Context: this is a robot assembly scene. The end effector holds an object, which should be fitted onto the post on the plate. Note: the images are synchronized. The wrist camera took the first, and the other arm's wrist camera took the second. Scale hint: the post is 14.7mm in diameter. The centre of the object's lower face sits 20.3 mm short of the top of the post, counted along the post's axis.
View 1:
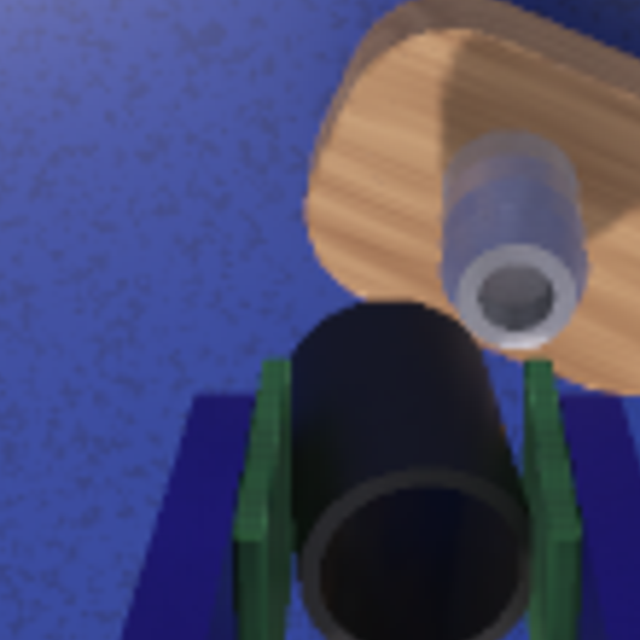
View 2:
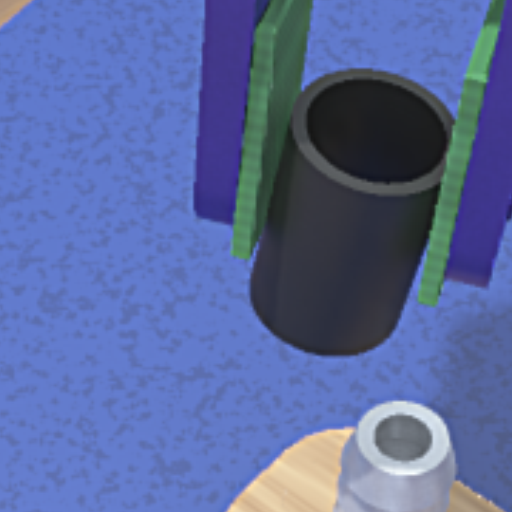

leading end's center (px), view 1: (385, 390)
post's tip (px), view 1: (516, 297)
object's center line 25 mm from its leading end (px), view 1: (417, 555)
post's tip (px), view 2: (403, 437)
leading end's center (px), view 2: (324, 297)
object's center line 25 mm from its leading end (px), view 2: (372, 145)
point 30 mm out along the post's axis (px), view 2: (432, 275)
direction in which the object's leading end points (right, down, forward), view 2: [-0.14, 0.54, 0.83]
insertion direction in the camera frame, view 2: [-0.01, 0.56, 0.83]
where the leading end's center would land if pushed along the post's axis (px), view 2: (312, 404)
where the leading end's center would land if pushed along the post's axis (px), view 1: (391, 281)
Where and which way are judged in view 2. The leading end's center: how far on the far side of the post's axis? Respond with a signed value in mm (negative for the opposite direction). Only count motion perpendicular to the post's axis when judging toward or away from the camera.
3.2
